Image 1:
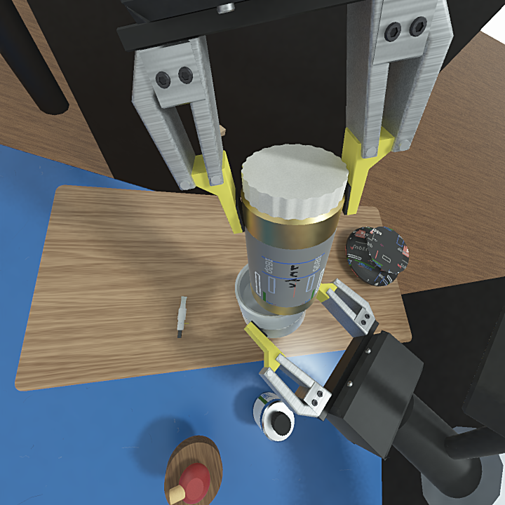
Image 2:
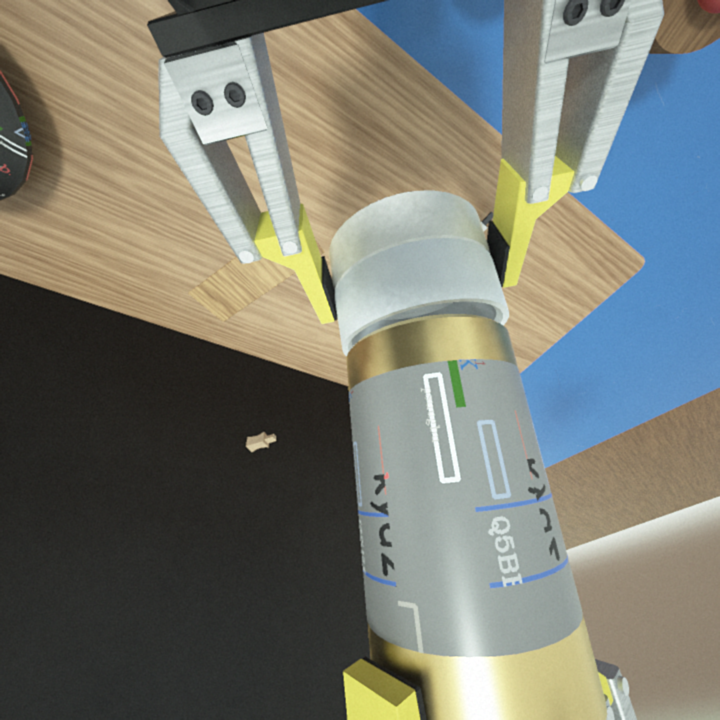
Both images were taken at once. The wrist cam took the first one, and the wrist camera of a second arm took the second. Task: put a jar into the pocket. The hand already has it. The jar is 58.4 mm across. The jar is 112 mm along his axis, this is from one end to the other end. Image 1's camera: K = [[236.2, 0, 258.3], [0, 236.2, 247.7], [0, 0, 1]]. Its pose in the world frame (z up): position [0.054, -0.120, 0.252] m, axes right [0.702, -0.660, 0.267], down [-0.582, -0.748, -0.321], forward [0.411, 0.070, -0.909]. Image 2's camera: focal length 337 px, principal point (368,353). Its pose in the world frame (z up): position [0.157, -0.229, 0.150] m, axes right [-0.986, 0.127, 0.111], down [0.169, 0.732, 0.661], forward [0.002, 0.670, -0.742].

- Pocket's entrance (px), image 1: (270,283)
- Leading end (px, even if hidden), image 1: (284,285)
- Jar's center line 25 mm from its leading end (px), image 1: (285,268)
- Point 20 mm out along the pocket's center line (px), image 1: (269,271)
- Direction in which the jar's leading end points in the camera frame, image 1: [0.03, 0.67, 0.74]
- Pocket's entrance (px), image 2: (423,338)
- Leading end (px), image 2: (424,347)
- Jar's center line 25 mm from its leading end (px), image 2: (435,414)
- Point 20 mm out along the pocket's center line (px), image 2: (434,384)
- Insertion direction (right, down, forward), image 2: [-0.16, -0.94, 0.30]
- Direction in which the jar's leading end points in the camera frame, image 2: [-0.10, -0.94, 0.34]
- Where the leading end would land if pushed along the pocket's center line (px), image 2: (419,326)
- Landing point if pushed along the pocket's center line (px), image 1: (284,290)
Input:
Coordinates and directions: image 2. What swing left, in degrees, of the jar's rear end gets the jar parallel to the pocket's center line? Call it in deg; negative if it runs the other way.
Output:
-3
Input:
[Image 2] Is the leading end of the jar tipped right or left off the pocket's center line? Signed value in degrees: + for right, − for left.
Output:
+3
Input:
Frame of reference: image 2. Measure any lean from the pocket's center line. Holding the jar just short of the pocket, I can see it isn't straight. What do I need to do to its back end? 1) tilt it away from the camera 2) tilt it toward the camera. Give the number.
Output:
1
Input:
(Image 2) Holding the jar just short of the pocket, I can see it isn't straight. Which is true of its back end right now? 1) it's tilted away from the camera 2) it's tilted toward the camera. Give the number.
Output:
2
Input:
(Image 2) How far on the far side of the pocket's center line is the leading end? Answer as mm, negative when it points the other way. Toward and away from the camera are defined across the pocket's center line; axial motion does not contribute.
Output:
-14.1
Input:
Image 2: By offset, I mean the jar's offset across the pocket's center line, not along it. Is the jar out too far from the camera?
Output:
No
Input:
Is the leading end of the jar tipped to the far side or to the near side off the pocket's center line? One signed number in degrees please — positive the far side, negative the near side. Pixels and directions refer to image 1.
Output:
-1
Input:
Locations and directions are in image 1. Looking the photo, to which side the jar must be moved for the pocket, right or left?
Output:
Left
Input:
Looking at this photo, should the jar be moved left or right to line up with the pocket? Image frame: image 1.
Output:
It should be moved left.
